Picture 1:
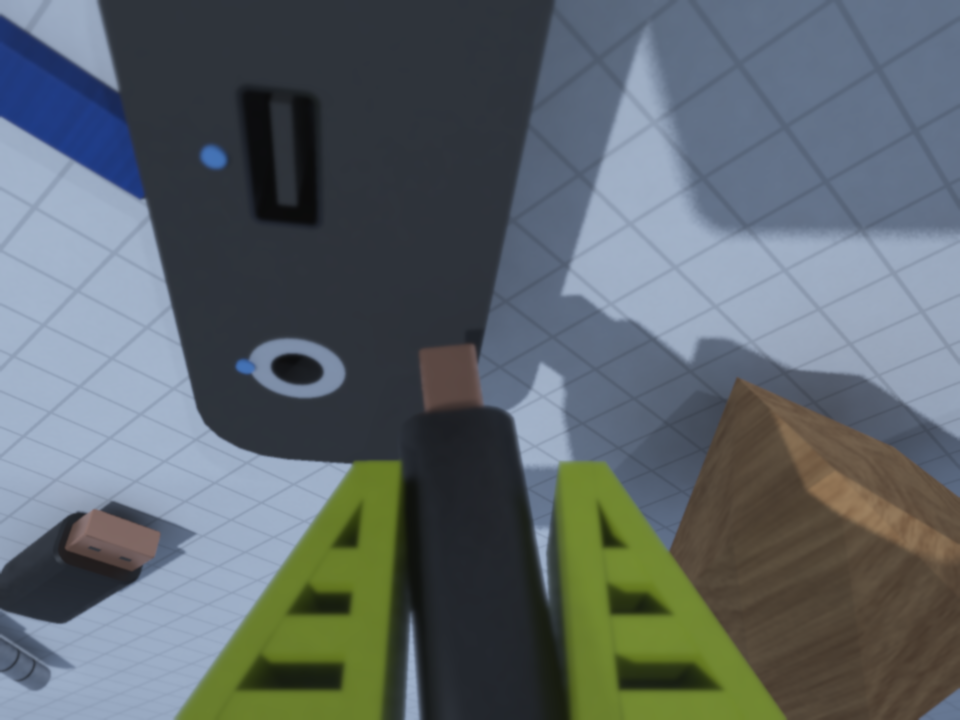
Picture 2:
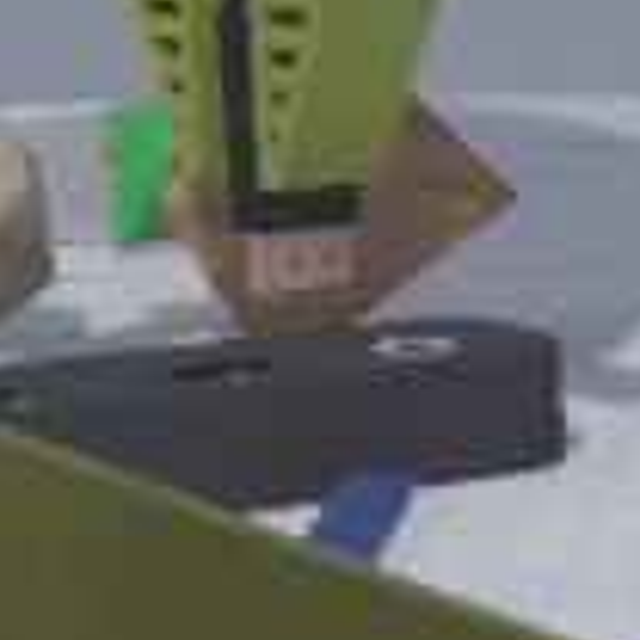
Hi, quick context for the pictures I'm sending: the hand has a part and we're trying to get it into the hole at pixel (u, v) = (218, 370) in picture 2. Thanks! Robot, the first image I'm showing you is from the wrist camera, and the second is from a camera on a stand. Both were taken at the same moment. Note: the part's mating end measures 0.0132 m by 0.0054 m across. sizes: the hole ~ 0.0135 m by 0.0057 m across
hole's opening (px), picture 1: [282, 162]
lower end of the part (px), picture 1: [448, 384]
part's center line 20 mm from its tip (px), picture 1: [472, 568]
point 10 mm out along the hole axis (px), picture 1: [262, 243]
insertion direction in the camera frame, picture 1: [0.00, -0.78, 0.63]
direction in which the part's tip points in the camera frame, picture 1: [-0.13, -0.78, 0.61]
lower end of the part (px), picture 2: [302, 290]
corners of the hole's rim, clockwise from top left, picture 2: [158, 373], [255, 361], [277, 367], [179, 379]
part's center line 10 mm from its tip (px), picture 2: [296, 214]
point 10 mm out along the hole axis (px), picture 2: [216, 291]
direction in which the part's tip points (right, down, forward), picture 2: [0.08, 1.00, -0.01]
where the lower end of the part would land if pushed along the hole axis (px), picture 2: [303, 335]
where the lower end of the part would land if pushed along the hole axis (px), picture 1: [450, 339]
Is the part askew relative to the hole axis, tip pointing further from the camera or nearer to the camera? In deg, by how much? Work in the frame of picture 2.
7° nearer
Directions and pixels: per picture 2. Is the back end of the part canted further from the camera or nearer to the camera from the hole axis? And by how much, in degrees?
7° further
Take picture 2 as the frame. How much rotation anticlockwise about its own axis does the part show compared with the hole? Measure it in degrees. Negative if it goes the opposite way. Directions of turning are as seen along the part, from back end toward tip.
8
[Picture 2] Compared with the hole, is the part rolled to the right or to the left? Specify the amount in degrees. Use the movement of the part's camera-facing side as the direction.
8° right
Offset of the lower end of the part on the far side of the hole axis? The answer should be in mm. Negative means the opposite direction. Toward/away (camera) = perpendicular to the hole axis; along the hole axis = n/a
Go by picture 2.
24
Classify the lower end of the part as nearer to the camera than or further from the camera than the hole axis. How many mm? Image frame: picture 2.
24 mm further
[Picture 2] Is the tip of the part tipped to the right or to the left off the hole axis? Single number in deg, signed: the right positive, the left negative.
3
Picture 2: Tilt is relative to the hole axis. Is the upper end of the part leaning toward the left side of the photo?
Yes
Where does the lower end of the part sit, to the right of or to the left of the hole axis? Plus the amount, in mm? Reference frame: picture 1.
18 mm right
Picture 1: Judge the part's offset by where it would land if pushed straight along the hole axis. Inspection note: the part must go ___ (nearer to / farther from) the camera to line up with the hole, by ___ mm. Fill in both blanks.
Nearer to, 20 mm
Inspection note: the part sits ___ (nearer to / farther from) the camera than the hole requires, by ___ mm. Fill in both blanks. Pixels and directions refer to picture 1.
Farther from, 20 mm
